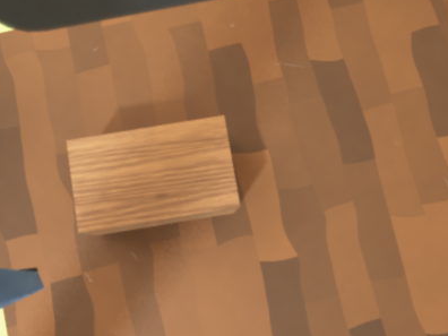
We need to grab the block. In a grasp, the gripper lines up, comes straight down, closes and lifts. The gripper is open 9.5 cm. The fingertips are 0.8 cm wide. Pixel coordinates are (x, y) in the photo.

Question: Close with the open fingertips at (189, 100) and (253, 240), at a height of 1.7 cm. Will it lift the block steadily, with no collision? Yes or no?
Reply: Yes
